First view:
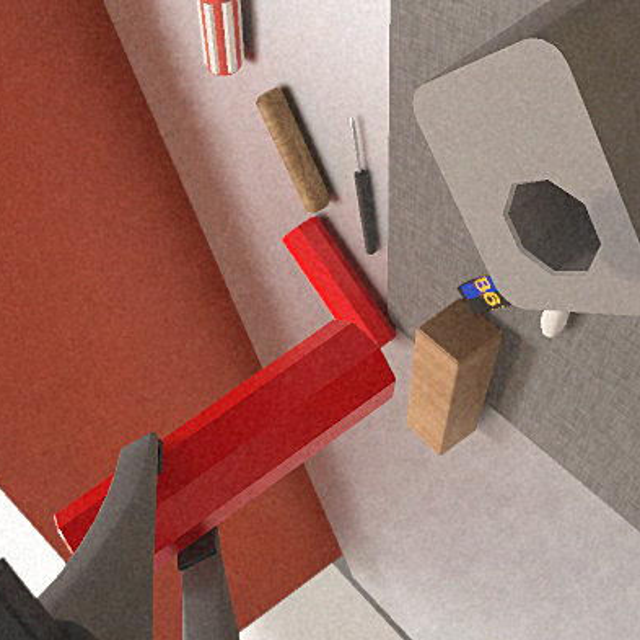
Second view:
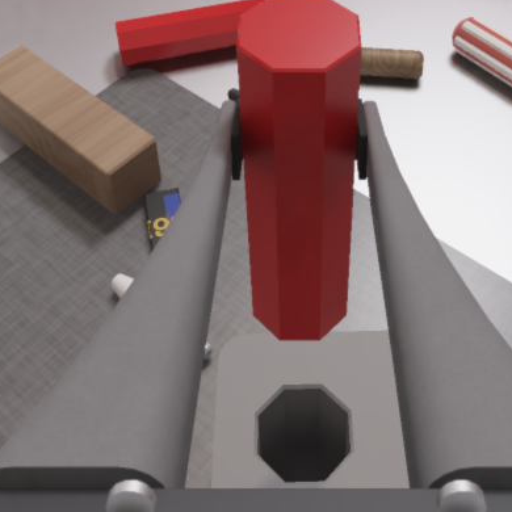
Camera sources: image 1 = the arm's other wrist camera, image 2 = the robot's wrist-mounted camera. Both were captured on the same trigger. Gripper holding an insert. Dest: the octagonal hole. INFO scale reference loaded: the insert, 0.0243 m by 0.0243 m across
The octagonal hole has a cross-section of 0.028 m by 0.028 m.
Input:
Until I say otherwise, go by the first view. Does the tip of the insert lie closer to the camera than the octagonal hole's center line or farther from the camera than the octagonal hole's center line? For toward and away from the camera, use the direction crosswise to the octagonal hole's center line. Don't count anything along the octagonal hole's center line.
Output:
farther
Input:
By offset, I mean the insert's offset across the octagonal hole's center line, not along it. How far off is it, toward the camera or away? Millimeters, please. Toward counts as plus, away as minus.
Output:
-5 mm
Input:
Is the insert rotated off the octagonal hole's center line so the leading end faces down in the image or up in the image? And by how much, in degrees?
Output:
0°
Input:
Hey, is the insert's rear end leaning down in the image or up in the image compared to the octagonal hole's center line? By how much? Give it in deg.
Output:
0°
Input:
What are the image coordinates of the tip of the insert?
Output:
(364, 356)
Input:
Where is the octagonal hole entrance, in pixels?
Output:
(549, 229)
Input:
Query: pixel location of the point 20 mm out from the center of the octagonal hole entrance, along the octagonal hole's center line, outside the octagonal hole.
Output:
(493, 269)
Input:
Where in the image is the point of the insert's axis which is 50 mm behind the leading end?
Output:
(215, 463)
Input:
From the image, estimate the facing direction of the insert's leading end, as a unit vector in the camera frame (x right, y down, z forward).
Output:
[0.82, -0.56, 0.12]
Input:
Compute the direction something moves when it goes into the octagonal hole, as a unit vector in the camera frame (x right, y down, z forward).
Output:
[0.82, -0.56, 0.12]
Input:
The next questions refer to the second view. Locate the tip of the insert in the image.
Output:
(299, 299)
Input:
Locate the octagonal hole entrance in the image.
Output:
(303, 431)
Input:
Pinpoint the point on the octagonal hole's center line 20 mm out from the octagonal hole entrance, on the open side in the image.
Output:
(303, 398)
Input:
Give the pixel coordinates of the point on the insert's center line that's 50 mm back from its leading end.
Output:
(299, 172)
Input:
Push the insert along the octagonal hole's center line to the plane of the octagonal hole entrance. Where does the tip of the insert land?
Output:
(300, 416)
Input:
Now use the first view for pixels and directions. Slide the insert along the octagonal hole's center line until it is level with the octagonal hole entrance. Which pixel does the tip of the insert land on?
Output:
(537, 233)
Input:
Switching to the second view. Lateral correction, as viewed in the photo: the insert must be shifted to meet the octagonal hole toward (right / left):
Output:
Right
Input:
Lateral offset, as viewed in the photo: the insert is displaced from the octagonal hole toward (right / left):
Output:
Left
